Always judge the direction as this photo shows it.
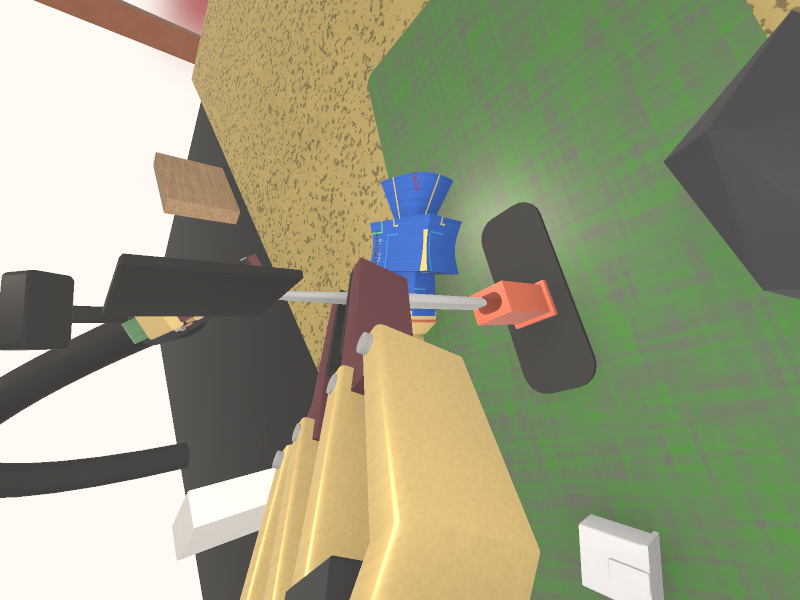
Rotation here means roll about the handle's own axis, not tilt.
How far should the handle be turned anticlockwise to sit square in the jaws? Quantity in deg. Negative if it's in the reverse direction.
21
